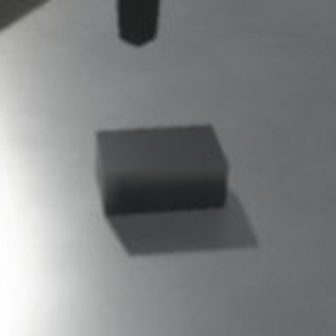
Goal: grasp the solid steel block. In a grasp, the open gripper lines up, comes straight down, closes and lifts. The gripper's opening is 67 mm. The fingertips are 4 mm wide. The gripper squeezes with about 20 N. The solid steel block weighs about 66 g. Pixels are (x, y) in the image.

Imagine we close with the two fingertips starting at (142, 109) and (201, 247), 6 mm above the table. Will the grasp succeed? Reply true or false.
true
